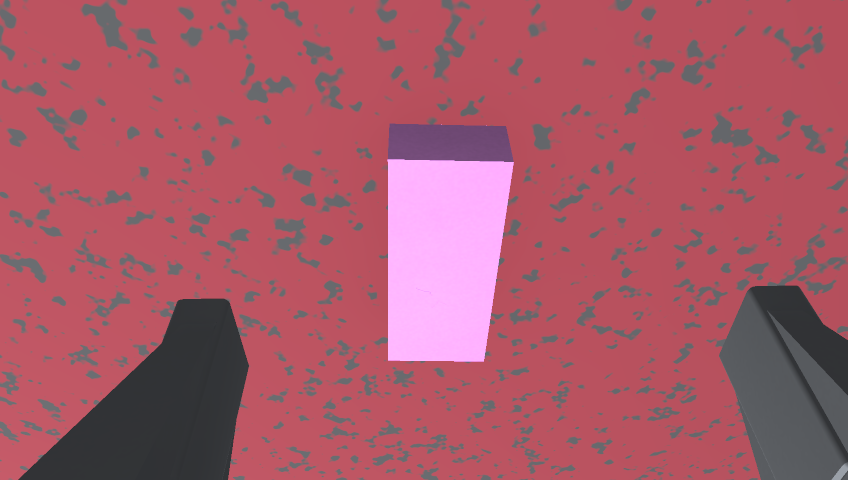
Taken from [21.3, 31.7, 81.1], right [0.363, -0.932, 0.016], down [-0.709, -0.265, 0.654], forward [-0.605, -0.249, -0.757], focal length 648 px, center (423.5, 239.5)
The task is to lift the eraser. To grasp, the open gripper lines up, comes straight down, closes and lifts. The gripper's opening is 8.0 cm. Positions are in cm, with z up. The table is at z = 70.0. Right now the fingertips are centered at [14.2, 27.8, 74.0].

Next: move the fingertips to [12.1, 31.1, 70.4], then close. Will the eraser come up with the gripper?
No

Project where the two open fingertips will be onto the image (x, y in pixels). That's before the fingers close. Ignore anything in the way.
[97, 226] and [474, 218]

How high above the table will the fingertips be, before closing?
0.4 cm
